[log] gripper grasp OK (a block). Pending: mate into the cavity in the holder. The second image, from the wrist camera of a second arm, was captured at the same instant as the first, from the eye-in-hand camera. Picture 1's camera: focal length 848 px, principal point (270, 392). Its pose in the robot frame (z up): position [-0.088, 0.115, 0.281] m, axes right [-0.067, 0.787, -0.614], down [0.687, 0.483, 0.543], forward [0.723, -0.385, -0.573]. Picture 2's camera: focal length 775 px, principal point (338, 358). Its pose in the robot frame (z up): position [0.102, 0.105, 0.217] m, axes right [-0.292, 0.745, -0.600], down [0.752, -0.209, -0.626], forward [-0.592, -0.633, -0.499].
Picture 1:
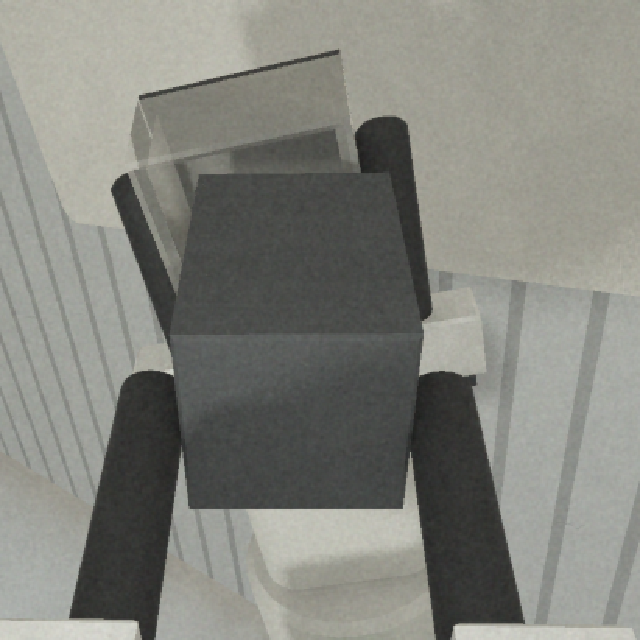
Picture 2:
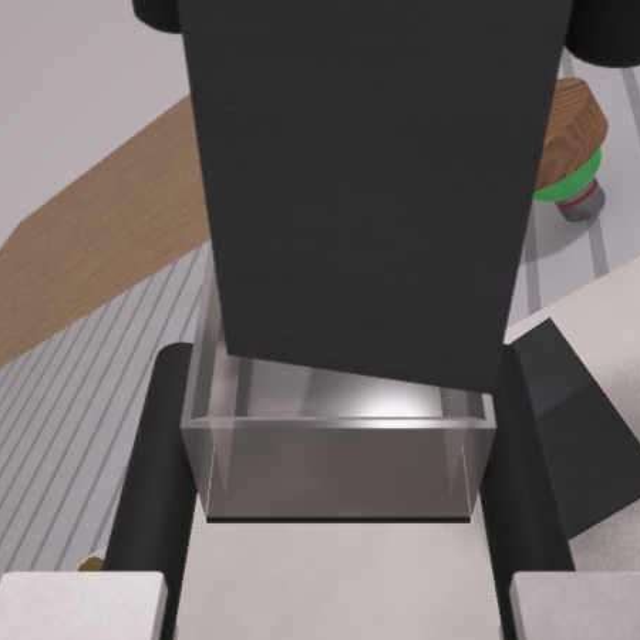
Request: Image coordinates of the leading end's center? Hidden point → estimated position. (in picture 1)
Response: (293, 254)
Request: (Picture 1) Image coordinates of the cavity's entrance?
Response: (261, 234)
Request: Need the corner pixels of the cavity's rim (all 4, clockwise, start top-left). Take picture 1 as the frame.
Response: (145, 174), (335, 134), (365, 287), (200, 318)
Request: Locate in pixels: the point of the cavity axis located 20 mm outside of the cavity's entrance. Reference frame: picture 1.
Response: (262, 292)
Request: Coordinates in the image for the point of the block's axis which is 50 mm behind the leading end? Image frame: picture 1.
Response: (295, 407)
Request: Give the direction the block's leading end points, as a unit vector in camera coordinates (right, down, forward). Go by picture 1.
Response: [0.01, -0.63, 0.77]
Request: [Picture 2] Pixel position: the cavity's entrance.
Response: (338, 311)
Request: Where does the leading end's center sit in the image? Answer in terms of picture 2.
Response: (379, 293)
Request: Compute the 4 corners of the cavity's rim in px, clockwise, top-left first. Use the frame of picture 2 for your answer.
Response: (229, 231), (447, 231), (470, 409), (205, 408)
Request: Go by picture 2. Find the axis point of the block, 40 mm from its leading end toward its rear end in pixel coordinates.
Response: (391, 36)
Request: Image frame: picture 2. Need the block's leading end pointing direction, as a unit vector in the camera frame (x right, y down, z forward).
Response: [0.00, 0.71, 0.70]
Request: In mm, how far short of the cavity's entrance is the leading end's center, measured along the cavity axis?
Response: 6.5 mm
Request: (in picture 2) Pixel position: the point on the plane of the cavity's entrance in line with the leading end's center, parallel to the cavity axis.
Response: (378, 321)
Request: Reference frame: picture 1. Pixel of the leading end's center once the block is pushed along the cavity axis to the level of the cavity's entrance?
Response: (293, 237)
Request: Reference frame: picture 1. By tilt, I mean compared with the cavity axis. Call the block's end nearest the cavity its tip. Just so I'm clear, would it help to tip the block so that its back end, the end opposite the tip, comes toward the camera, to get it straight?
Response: No
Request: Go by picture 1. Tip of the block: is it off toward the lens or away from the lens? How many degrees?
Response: Away from the lens, 6°
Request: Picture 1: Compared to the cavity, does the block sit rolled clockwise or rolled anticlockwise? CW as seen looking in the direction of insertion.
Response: Clockwise
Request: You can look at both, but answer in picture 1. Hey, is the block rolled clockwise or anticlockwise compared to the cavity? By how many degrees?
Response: Clockwise, 12°
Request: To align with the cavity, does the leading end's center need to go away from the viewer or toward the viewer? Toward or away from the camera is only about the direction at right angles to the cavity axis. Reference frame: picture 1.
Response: Toward
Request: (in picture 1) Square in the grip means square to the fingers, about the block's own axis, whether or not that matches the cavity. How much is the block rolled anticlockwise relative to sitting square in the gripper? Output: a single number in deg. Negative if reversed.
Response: 0
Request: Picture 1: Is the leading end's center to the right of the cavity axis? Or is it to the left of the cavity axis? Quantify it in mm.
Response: Right, 6.7 mm
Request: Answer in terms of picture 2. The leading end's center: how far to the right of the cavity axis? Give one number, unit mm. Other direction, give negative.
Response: +6.5
